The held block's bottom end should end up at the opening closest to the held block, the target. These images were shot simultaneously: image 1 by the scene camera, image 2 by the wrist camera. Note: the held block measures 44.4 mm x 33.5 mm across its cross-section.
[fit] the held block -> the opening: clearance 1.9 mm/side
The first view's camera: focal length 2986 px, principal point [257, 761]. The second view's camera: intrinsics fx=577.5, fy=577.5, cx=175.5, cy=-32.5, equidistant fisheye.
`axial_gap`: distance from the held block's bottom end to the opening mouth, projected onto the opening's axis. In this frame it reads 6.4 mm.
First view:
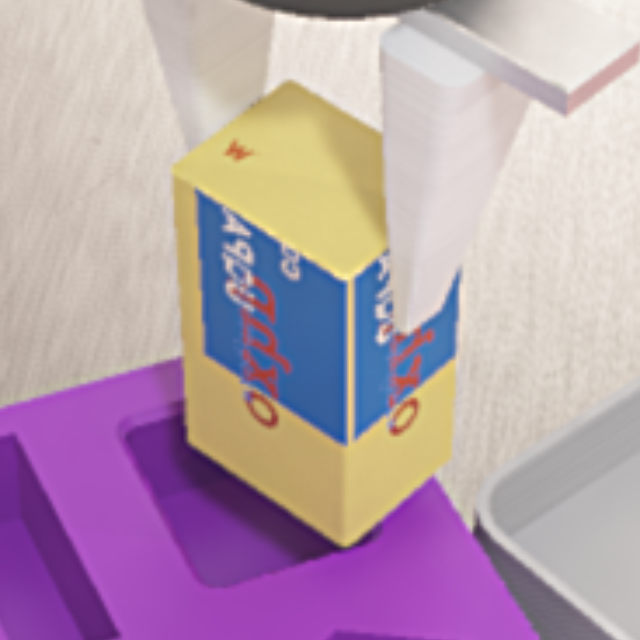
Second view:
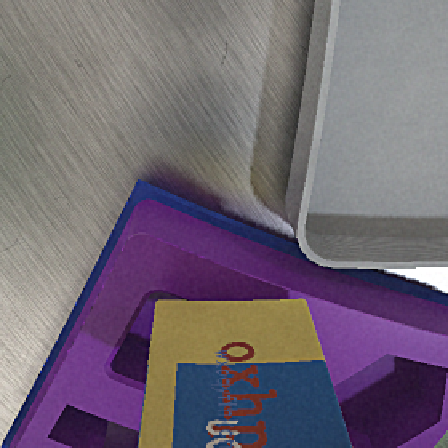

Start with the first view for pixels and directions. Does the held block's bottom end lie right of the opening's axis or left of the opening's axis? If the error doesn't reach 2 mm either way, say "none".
right
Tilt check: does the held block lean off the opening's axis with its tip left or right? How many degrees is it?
right, 2.2 degrees
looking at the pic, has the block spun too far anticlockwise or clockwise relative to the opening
anticlockwise
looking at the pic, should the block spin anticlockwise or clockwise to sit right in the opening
clockwise
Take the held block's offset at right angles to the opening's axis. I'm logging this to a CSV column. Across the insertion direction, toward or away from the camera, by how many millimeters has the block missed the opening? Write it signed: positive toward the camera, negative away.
-2.9
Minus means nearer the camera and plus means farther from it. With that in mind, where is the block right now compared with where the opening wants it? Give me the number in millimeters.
+2.9 mm
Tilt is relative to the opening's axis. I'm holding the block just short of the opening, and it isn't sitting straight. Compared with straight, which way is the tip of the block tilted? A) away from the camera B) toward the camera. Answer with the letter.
A
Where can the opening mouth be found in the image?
[247, 477]
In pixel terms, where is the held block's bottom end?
[319, 448]
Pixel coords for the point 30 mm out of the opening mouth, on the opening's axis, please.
[249, 374]
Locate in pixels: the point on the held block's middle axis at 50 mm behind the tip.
[317, 273]
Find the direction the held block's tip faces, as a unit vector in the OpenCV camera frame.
[0.02, 0.59, 0.81]
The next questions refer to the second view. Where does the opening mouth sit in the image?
[198, 360]
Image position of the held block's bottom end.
[229, 343]
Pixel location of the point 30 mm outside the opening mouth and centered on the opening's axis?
[198, 419]
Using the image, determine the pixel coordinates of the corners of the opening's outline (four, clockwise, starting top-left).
[153, 291], [292, 341], [238, 417], [106, 372]
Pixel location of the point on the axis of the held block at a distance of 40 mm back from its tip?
[236, 433]
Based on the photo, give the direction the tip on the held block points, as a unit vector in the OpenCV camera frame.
[0.03, -0.01, 1.00]
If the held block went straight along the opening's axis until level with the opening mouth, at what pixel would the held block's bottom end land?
[228, 331]
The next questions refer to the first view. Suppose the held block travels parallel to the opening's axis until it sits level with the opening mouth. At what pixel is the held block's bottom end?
[318, 469]
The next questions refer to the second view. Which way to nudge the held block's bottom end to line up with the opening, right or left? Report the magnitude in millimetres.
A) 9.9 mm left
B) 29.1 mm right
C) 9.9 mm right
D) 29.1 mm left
A
